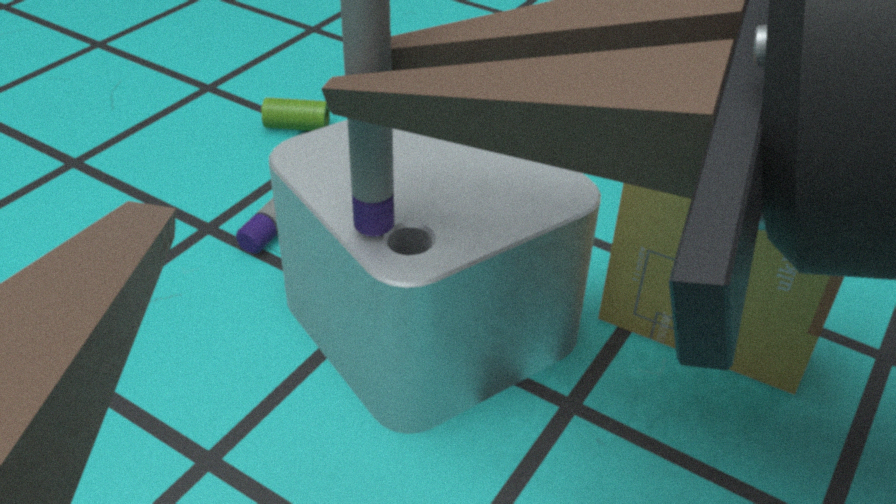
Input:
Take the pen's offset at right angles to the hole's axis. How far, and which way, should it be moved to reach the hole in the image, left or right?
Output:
7 mm right

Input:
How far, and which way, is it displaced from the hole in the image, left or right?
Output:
7 mm left

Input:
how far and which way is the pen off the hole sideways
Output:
7 mm left

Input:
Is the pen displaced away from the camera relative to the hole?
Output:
Yes
